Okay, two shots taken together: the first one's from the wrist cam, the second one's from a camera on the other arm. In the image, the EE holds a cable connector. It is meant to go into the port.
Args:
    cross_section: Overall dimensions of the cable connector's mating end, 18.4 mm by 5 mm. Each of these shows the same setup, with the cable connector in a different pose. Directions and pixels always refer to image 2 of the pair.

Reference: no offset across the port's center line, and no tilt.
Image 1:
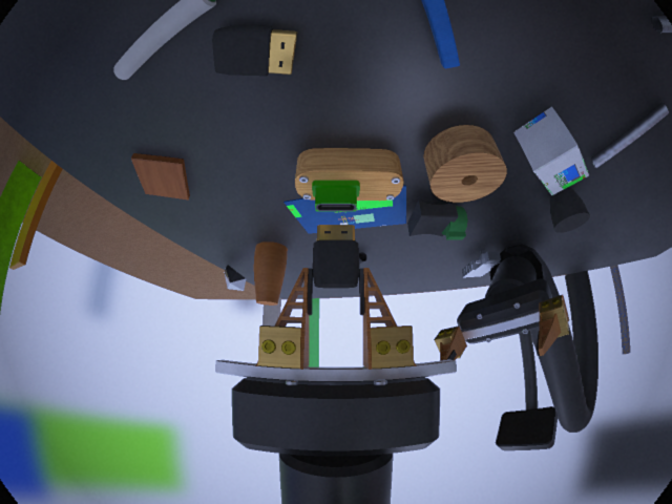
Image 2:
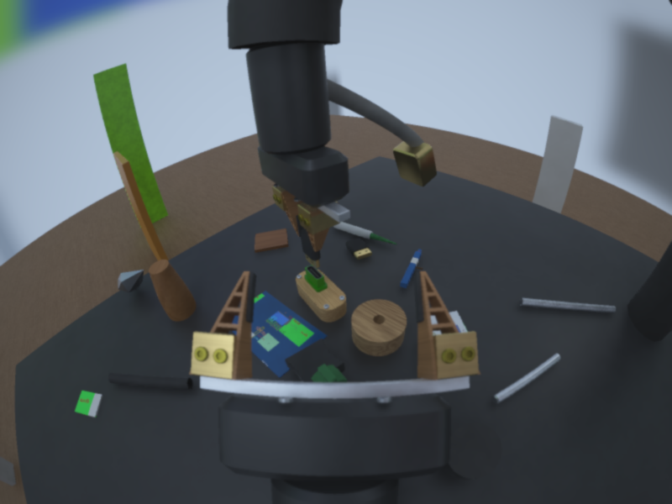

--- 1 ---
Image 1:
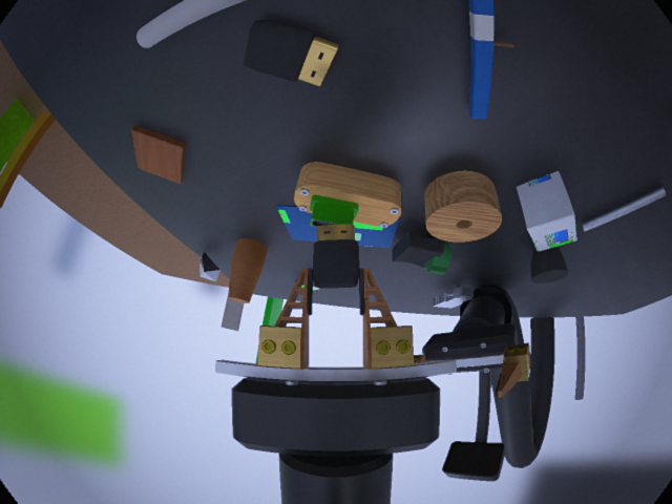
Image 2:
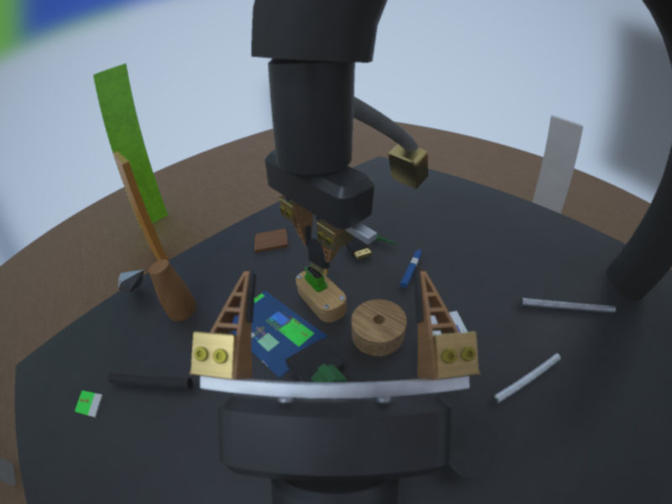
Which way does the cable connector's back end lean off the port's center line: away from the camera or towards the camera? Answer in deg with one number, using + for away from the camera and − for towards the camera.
-6.7
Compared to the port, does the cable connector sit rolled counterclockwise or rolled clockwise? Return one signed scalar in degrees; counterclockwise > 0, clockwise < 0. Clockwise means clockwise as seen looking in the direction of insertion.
16.0
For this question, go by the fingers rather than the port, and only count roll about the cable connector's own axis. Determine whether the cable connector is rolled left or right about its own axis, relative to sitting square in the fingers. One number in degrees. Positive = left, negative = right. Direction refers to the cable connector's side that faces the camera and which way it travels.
-6.3
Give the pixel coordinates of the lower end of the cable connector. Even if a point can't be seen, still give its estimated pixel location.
(319, 269)

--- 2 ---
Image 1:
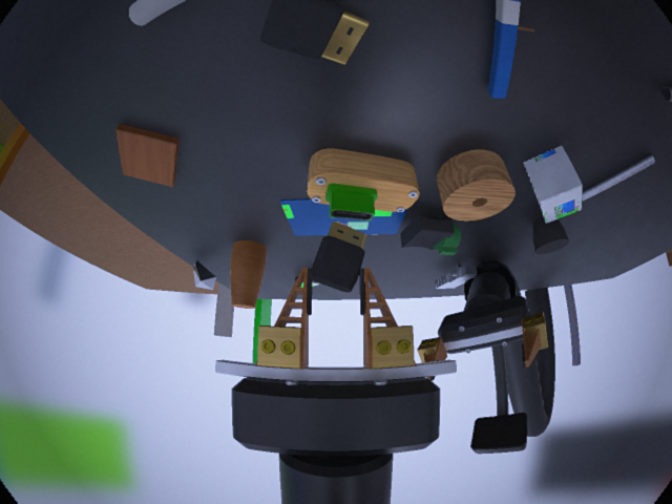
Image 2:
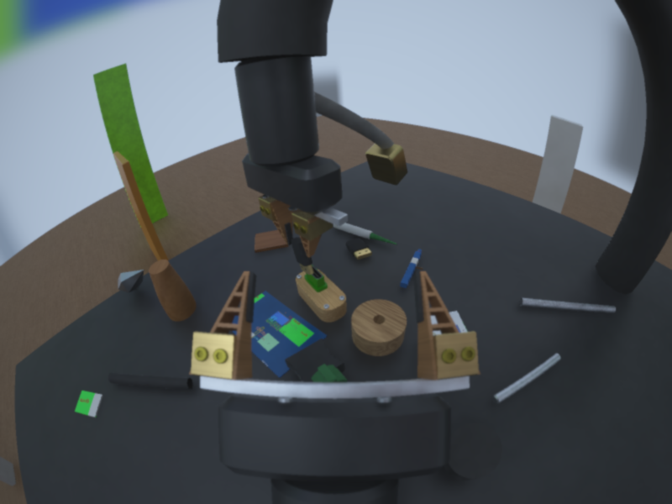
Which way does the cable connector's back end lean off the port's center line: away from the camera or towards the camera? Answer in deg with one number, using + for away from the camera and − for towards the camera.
15.7
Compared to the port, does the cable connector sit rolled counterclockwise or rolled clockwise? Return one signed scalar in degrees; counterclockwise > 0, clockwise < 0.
-1.2
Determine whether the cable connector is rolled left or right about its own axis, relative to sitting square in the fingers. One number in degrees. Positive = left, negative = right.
13.1
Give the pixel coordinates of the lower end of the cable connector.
(307, 271)

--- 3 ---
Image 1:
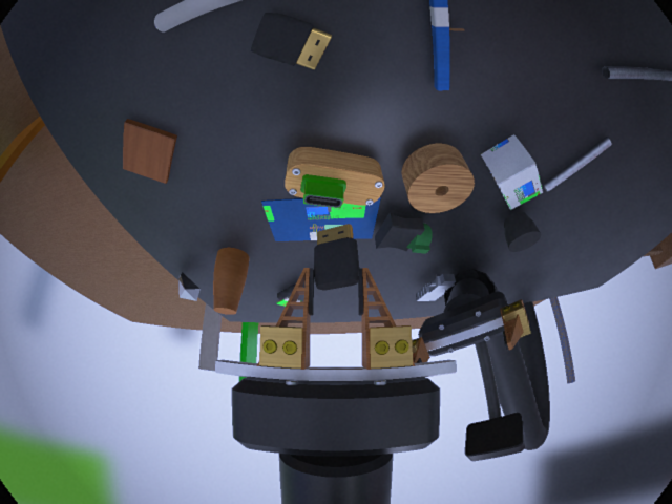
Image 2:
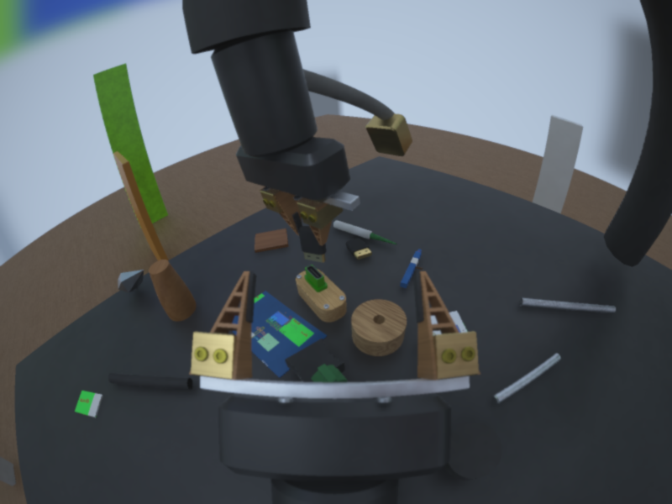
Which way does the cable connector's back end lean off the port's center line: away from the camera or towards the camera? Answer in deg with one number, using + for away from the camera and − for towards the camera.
0.0
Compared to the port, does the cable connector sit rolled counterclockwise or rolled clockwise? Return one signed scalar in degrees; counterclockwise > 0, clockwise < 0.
34.6
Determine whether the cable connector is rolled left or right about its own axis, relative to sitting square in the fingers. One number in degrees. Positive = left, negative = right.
-20.7
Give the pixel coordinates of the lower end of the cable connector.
(315, 259)

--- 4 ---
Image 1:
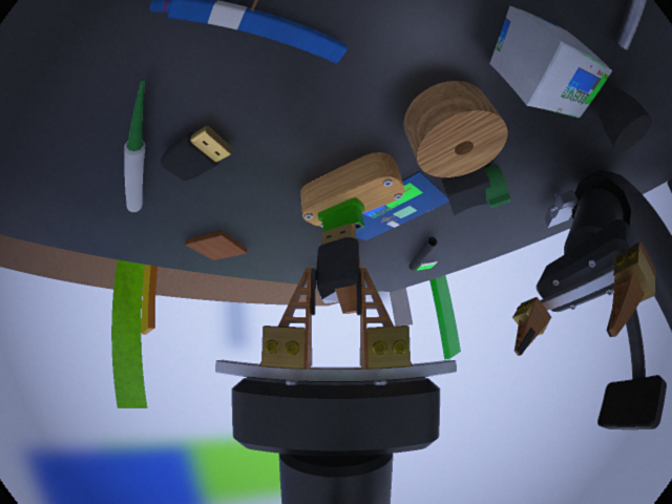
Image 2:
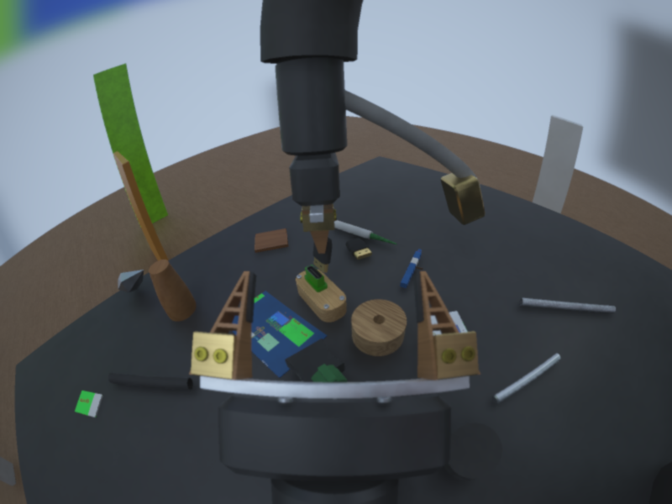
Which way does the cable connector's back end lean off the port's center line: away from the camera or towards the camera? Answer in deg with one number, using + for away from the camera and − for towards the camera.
9.0
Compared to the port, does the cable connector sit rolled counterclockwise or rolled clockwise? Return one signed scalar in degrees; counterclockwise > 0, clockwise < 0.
-0.4
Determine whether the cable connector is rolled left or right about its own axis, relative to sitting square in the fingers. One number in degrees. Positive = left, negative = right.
-31.7
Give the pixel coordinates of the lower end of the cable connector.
(320, 267)

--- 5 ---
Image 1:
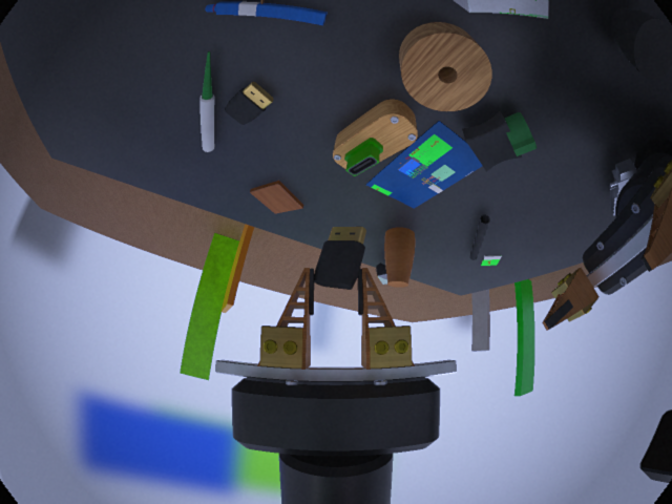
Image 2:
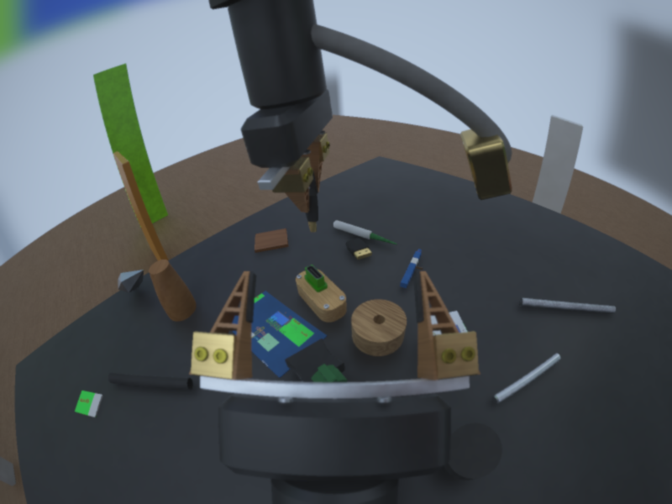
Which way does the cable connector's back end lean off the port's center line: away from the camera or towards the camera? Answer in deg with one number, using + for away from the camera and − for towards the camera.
6.7
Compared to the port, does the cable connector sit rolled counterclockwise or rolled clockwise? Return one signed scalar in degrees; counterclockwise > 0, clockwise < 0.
-22.4
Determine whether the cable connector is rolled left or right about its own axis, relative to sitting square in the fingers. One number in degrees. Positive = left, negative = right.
-26.5
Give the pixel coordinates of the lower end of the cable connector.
(312, 227)
